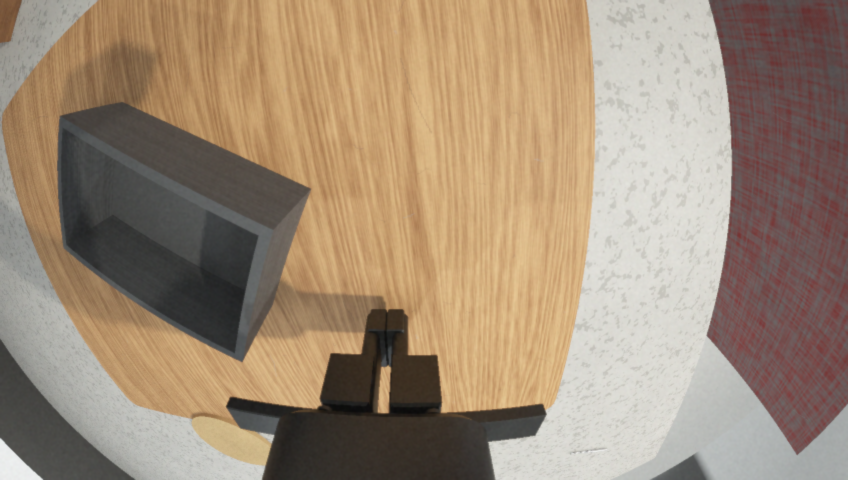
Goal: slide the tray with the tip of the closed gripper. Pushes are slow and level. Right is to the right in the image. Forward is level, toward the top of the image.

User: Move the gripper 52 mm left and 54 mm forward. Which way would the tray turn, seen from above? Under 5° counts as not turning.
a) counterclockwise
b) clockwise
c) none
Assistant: a

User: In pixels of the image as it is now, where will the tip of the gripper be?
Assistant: (258, 224)

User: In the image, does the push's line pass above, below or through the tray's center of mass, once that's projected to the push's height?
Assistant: Above it
